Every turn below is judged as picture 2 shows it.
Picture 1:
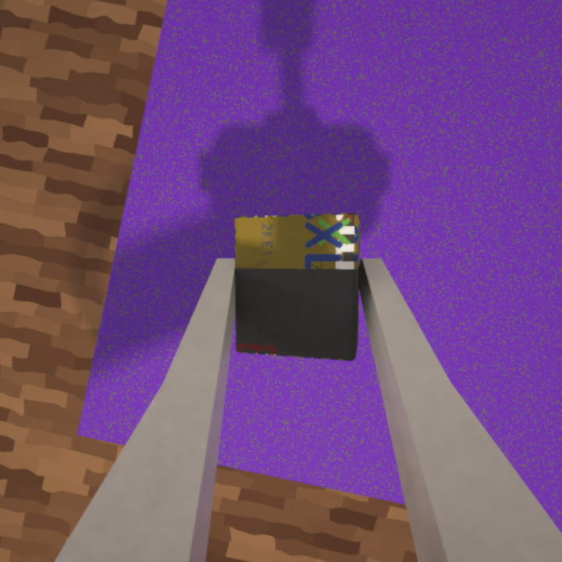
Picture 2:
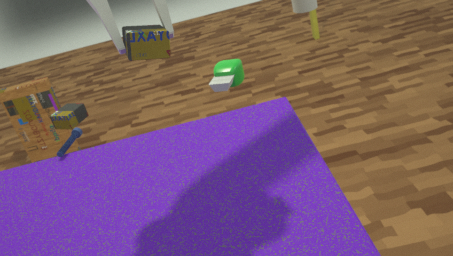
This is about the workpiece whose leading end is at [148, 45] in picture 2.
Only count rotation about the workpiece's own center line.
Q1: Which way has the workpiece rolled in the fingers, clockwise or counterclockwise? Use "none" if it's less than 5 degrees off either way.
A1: clockwise

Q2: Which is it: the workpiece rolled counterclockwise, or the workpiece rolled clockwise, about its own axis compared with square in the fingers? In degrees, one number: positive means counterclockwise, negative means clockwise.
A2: -14
